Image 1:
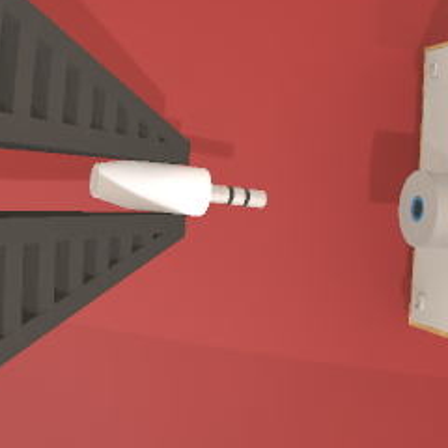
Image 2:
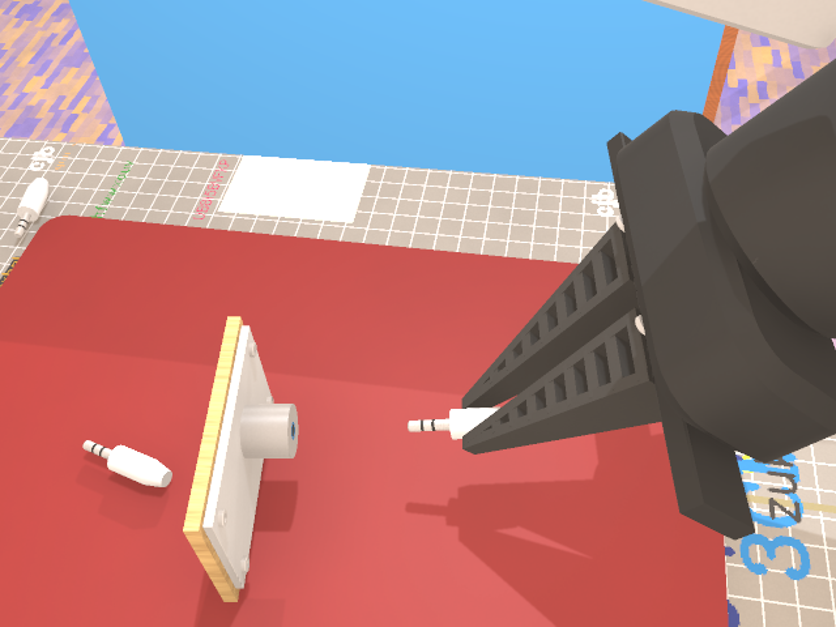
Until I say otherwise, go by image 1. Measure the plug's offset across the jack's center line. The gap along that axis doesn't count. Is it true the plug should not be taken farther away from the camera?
No
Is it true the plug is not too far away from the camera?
Yes
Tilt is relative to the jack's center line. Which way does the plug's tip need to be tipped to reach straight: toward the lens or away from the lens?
Toward the lens, by 9°.
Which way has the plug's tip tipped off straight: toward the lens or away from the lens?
Away from the lens, by 9°.
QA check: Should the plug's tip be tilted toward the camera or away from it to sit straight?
The tip should be tilted 9° toward the camera.
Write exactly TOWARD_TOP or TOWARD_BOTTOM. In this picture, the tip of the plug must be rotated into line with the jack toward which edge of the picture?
TOWARD_TOP
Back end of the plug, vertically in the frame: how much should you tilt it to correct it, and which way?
3°, down
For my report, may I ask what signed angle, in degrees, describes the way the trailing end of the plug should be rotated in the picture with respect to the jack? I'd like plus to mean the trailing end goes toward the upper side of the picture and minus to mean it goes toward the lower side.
-3°
